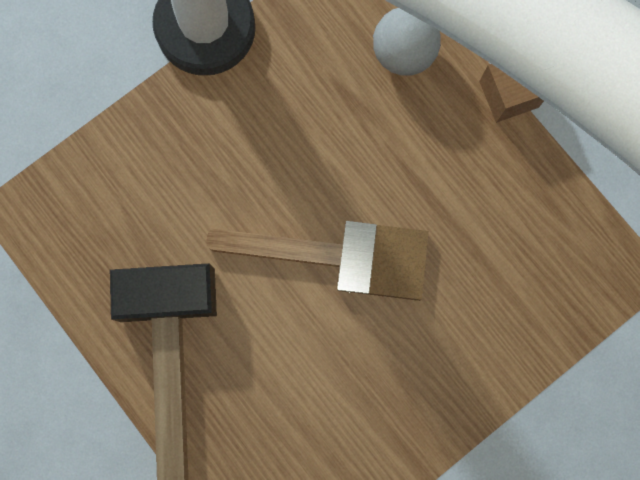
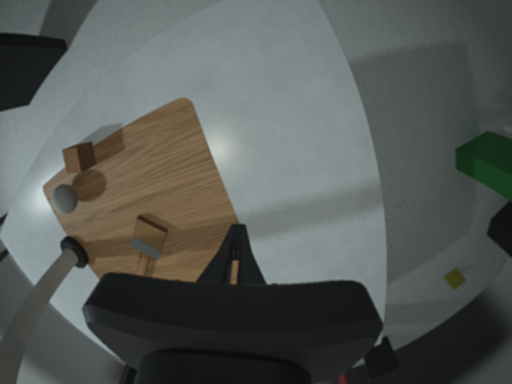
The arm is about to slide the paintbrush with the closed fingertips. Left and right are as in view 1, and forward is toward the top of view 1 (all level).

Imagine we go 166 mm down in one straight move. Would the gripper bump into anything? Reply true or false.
true
